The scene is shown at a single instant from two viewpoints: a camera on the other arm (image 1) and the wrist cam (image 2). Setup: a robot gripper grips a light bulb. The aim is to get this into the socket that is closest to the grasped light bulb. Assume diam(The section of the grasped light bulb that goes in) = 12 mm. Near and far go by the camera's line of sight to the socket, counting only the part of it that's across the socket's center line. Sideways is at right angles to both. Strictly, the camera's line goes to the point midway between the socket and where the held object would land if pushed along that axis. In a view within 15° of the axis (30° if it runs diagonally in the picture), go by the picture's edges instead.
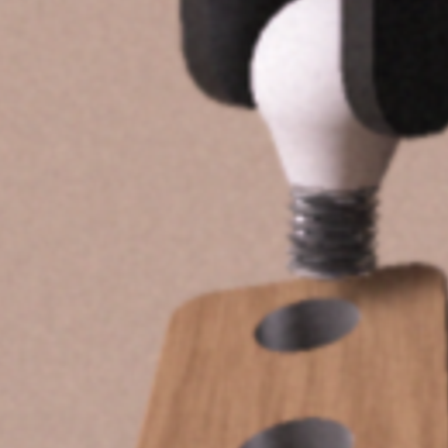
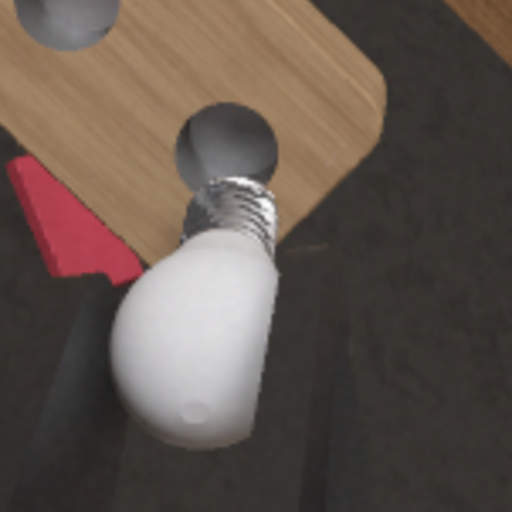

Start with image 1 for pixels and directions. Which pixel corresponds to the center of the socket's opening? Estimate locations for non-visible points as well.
[307, 324]
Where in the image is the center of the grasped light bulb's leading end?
[331, 269]
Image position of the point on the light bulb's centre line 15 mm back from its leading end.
[336, 156]
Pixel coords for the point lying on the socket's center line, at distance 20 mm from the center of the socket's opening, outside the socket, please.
[280, 183]
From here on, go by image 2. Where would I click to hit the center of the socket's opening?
[226, 153]
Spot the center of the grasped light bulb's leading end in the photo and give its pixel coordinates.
[233, 213]
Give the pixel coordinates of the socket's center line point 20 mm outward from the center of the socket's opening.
[202, 202]
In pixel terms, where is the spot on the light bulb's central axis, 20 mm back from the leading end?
[214, 314]
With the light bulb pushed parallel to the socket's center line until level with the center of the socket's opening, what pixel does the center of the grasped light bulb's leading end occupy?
[238, 202]
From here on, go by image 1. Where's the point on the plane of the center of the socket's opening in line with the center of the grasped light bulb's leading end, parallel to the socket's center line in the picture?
[337, 298]
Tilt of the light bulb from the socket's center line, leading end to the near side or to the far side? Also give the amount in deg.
11° to the near side
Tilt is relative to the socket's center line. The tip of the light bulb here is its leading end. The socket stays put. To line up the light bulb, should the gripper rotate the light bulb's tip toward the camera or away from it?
Rotate the tip 11° away from the camera.
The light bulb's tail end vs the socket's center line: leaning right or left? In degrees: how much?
12° right
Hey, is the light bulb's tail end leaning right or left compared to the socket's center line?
right
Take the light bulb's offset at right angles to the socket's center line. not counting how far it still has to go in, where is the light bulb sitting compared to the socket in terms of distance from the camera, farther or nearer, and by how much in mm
farther, 5.2 mm
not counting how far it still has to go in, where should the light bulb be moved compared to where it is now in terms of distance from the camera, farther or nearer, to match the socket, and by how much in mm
nearer, 5.2 mm
